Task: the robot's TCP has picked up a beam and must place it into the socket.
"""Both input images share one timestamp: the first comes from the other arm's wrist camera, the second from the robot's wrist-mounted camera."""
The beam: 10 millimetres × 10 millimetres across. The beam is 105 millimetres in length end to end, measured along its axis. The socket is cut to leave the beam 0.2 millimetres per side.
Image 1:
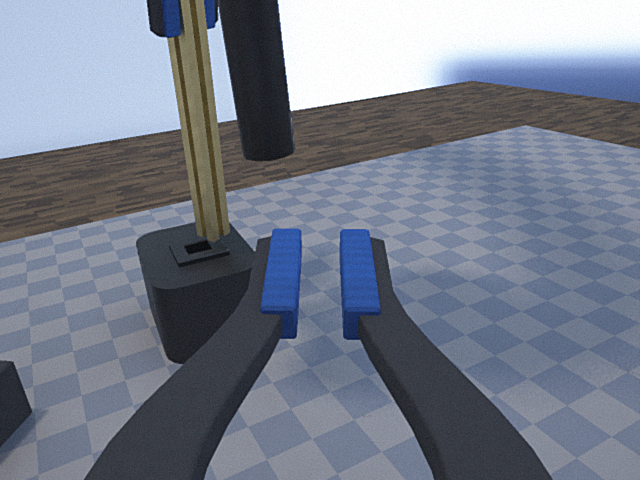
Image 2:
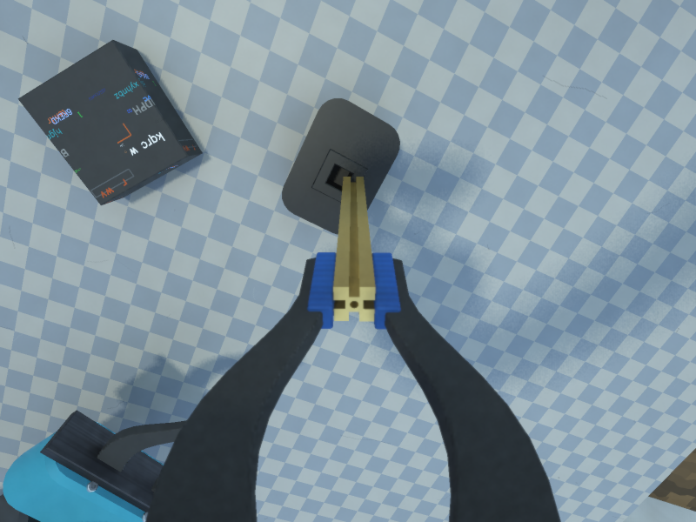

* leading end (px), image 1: x=213, y=233
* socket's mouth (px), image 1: x=198, y=246
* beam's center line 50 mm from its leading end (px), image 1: x=198, y=122
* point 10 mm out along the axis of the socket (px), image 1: x=194, y=225
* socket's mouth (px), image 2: x=339, y=178
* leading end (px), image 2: x=353, y=186
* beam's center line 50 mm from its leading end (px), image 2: x=353, y=222
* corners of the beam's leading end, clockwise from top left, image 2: x=343, y=176, x=363, y=176, x=363, y=196, x=343, y=196
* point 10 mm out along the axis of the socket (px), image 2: x=340, y=181
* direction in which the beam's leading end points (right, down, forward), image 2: [0.01, -0.46, 0.89]
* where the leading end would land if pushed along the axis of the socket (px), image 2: x=352, y=185
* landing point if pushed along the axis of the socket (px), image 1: x=215, y=242
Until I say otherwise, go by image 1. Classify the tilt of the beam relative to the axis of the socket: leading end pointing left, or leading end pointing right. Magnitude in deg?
left, 1°
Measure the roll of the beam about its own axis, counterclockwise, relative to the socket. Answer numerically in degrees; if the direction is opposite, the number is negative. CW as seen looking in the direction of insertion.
28
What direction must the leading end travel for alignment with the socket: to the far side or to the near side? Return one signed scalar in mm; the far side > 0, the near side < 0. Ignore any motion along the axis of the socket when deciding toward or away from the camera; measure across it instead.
-1.4
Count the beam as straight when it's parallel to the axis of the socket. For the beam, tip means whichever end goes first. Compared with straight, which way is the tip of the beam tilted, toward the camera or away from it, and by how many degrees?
Away from the camera, 8°
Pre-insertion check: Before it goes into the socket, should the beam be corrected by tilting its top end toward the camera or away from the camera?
Its top end should be tilted 8° away from the camera.
